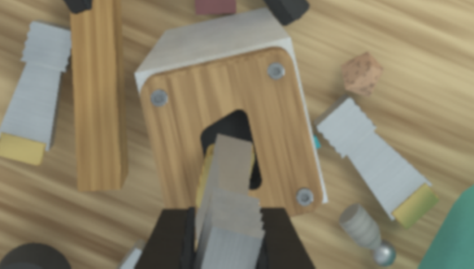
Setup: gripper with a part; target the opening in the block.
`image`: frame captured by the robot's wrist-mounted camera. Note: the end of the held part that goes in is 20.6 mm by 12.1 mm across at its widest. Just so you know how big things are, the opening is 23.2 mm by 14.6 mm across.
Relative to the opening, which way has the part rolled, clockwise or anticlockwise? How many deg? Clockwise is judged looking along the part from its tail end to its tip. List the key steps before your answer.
Across its tip, its midline runs from (203, 167) to (243, 178)
Matched to the opening, that would run from (203, 177) to (243, 168)
So it's rolled about 28° clockwise
Answer: 28° clockwise
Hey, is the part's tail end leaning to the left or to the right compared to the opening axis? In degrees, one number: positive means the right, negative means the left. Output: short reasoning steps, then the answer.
Tip at (223, 172)
50 mm back along its center line: (224, 257)
If it were straight, that would be at (224, 257)
The difference has a component of 0.0 px to the left
At about 5.01 px/mm, that's 0.0 / 5.01 = 0.0 mm
Its tail end leans asin(0.0 / 50) = 0° that way
Answer: 0
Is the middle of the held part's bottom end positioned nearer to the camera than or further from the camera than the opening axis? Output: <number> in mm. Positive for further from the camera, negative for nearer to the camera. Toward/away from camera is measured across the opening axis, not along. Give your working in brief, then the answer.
Tip at (223, 172), opening at (229, 153)
Gap along the axis ≈ 2.2 mm
Pushed straight in, it lands at (223, 170)
Its miss has a component of 16.6 px further from the camera
Scale that way ≈ 3.59 px/mm
Offset = 16.6 / 3.59 = 4.6 mm
Answer: +4.6
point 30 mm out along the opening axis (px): (231, 192)
